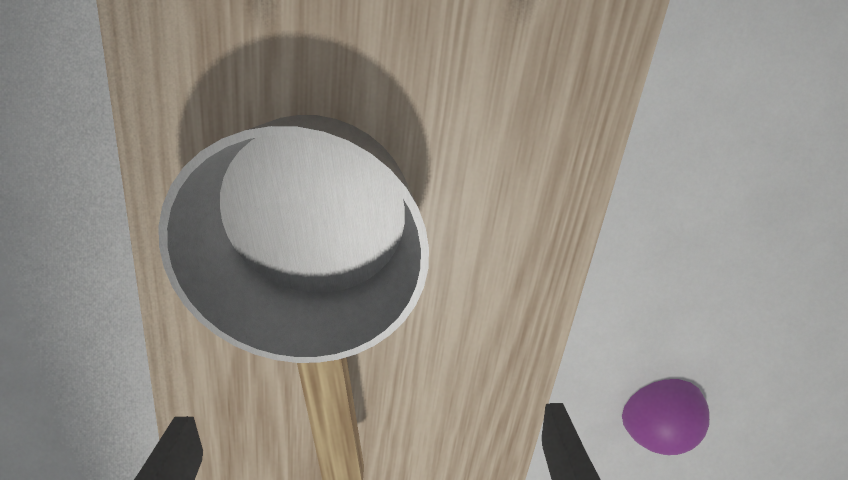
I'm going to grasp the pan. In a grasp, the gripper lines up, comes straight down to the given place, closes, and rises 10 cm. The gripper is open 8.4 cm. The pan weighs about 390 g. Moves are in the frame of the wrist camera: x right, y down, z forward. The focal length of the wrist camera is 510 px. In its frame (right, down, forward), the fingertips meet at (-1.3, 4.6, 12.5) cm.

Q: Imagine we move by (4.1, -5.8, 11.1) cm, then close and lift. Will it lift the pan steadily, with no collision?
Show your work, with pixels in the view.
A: Open fingertips: (395, 216) and (576, 211)
Their height above the table: 3.4 cm
Way in: clear.
The fingers overlap it by 1.7 cm from their tips.
Width at the pads: 0.6 cm
Once gripped, the pads press on it about 5° from head-on.
Weight: about 390 g
Center of mass: (311, 242), 5.7 cm horizontally from the middle of where it's gripped
The pads can hold that.
Answer: Yes.
